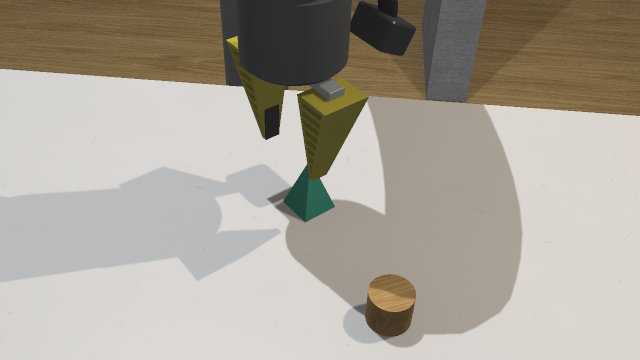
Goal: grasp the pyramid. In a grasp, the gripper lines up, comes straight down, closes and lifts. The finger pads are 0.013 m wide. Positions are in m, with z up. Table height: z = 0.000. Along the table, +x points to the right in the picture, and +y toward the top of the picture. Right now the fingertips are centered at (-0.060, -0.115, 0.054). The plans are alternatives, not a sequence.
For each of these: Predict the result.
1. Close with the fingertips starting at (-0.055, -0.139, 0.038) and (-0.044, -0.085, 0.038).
It's held firmly, and lifts cleanly.
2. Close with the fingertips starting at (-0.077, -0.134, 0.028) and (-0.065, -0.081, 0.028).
The fingers miss it, and close on air.
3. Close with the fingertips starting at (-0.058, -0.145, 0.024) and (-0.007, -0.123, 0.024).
The fingers miss it, and close on air.
